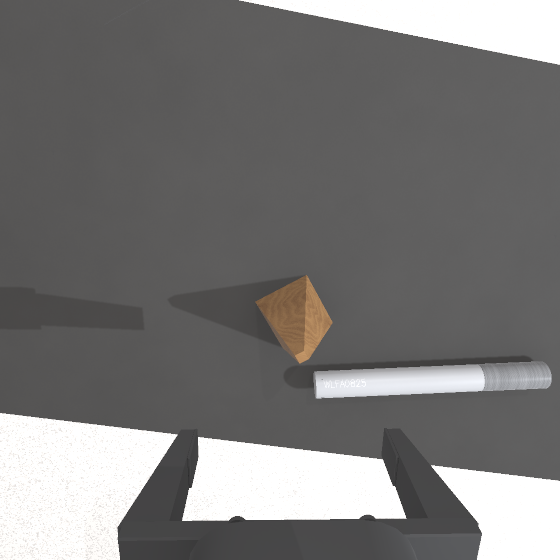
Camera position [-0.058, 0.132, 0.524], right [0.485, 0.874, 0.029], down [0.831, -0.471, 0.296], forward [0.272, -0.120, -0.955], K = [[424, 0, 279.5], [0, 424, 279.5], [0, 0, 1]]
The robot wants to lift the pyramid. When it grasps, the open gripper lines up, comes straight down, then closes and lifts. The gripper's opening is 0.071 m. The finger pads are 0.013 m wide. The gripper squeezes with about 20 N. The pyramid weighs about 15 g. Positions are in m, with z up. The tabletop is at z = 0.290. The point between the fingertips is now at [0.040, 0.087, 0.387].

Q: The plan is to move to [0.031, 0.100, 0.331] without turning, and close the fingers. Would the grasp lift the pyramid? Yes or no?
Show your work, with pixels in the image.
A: Open fingertips: [228, 342] and [369, 342]
Their height above the table: 0.041 m
Way in: clear.
The fingers overlap it by 0.016 m from their tips.
Width at the pads: 0.017 m
Once gripped, the pads press on it about 20° from head-on.
Weight: about 15 g
Center of mass: [296, 323], 0.000 m horizontally from the middle of where it's gripped
The pads can hold that.
Answer: Yes
